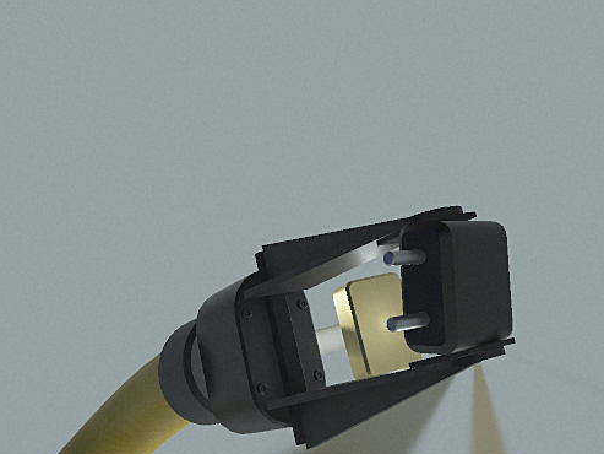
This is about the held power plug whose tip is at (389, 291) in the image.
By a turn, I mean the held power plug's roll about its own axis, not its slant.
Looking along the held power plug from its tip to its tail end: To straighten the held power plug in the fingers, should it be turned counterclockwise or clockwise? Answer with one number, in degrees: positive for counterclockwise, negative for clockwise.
+15
